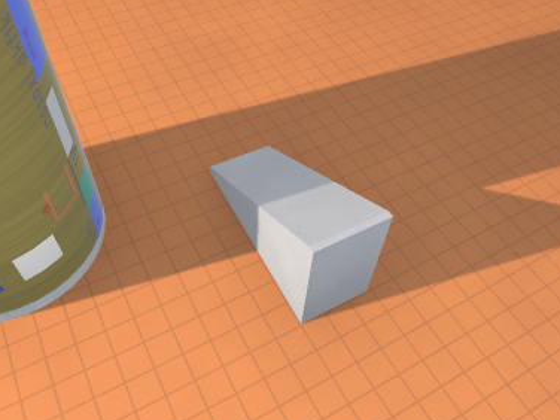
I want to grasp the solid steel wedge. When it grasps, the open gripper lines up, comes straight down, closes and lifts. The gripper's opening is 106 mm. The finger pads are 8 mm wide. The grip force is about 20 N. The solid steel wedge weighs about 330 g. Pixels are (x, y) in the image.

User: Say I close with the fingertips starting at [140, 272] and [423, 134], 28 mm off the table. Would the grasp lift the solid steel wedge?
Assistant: Yes
